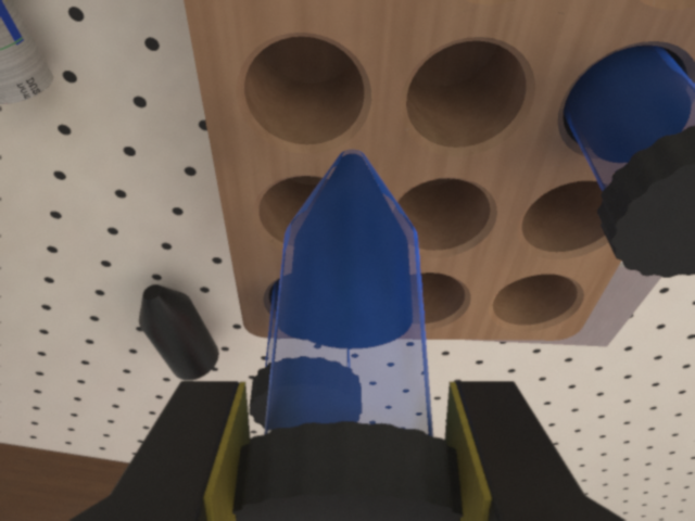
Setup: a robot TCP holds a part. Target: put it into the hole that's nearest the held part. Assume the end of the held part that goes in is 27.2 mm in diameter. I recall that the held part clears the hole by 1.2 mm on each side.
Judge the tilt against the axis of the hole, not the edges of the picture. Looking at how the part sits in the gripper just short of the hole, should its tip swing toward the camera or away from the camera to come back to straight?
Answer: Its tip should swing 7° away from the camera.
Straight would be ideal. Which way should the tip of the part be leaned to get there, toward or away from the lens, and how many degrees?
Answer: Away from the lens, 7°
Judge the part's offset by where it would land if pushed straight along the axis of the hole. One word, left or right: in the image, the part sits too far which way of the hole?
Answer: right
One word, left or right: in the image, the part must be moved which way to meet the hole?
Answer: left
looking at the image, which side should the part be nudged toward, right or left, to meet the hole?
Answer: left
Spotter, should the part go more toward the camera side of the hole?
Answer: Yes
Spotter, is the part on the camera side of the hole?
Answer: No
